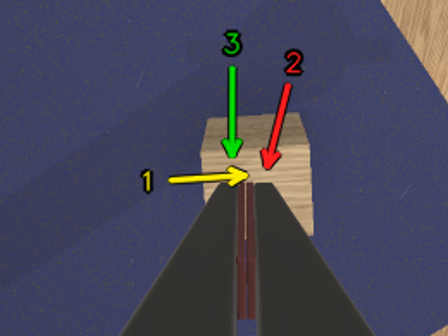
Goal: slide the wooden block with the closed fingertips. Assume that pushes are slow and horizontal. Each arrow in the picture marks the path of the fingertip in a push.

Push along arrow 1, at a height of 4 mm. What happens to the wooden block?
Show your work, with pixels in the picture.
The push goes from (171, 180) to (244, 175).
In the picture, it goes mostly right.
The center of mass is at (256, 172). Projected to the push's height, it's at (255, 157).
The push's line passes below the center of mass.
Pushing right, below the center of mass, turns it counterclockwise.
Answer: It slides, and turns counterclockwise by about 20° (seen from above).
